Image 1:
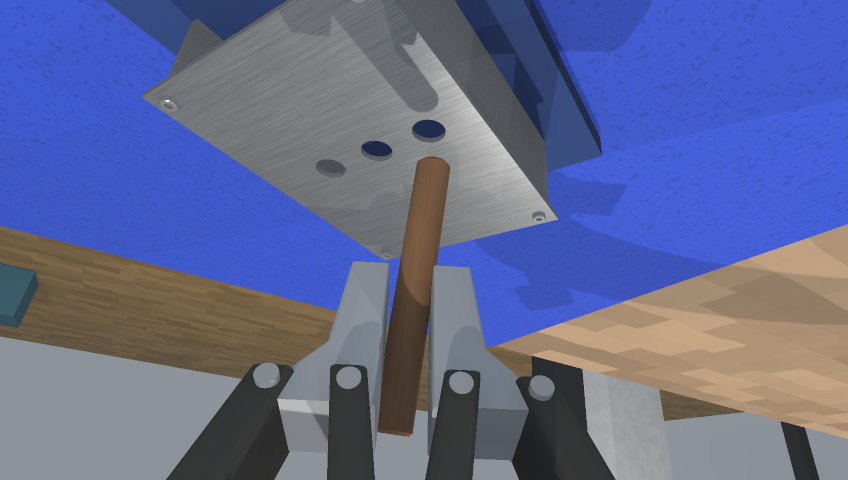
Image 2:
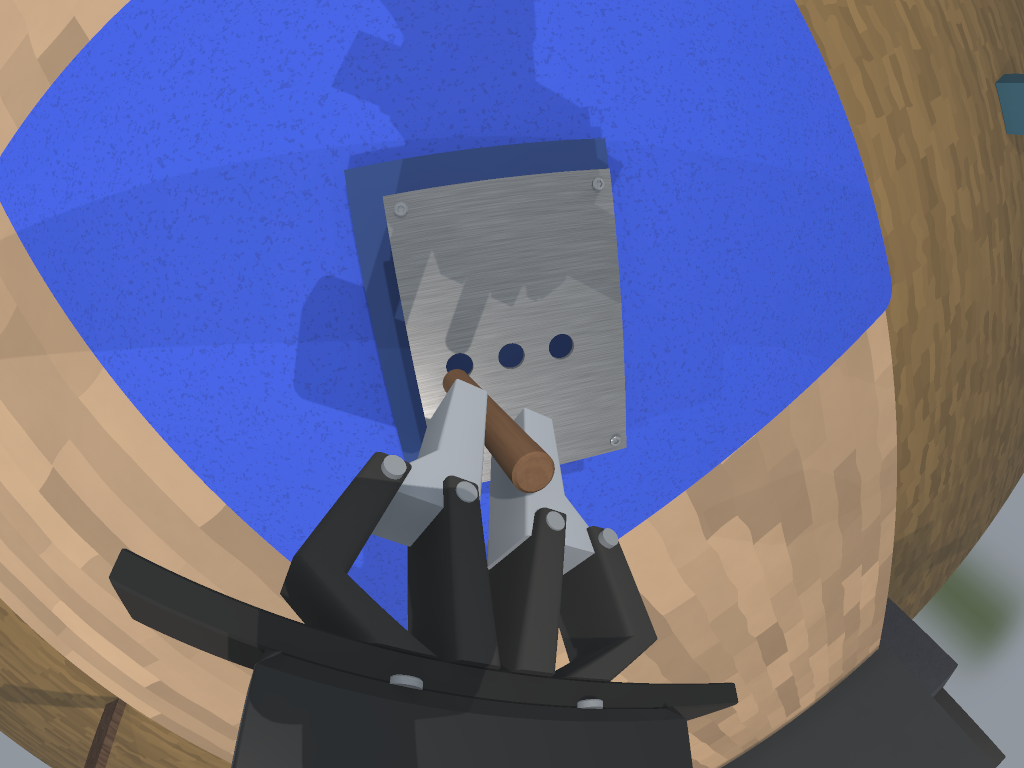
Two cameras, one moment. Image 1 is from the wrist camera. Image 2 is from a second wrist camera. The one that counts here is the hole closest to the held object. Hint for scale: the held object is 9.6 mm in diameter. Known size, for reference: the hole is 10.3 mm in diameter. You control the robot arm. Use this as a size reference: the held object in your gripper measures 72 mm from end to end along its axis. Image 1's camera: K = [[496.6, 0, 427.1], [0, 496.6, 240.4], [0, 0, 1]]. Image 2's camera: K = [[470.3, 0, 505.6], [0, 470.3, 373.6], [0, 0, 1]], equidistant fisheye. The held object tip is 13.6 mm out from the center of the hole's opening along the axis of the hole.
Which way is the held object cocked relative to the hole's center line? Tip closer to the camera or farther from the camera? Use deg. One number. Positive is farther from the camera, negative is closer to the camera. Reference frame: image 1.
-7

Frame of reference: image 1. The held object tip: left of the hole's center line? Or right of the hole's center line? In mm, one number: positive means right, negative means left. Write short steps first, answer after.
Tip at x=433, y=164, hole at x=428, y=131
Gap along the axis ≈ 13.6 mm
Pushed straight in, it lands at x=436, y=127
Its miss has a component of 7.5 px right
Scale that way ≈ 3.35 px/mm
Offset = 7.5 / 3.35 = 2.2 mm
=> +2.2

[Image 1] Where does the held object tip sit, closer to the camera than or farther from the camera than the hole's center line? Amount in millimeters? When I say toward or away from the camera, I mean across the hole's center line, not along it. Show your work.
Image 1: tip at x=433, y=164, hole at x=428, y=131
Image 2: tip at x=455, y=382, hole at x=459, y=366
Let g be the gap along the axis, d the offset away from image 1's camera, and s the offset to the right in image 1
s ≈ 2.2 mm
In image 1 it looks 8.9 mm out along the axis: 0.76 g + 0.65 d - 0.01 s = 8.9
In image 2 it looks 4.6 mm out along the axis: 0.34 g - 0.67 d - 0.66 s = 4.6
Solving: g = 13.6 mm, d = -2.1 mm
=> 2.1 mm closer

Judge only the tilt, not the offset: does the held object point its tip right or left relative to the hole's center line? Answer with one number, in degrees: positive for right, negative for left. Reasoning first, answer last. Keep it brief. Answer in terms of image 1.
Tip at x=433, y=164
50 mm back along its center line: x=406, y=339
If it were straight, that would be at x=421, y=334
The difference has a component of 14.9 px left
At about 4.14 px/mm, that's 14.9 / 4.14 = 3.6 mm
Its tail end leans asin(3.6 / 50) = 4° that way, so its tip points right
=> +4

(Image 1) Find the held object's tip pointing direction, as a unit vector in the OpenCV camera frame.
[0.14, -0.92, 0.36]

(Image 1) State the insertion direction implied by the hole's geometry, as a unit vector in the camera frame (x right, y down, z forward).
[0.06, -0.88, 0.48]

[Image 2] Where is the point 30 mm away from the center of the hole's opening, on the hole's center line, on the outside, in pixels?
x=470, y=397

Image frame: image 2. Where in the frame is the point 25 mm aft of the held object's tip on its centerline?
x=474, y=404

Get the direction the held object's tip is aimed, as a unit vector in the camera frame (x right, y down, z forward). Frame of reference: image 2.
[-0.32, -0.25, 0.91]

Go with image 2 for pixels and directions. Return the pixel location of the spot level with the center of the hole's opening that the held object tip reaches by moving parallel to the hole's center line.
x=451, y=369
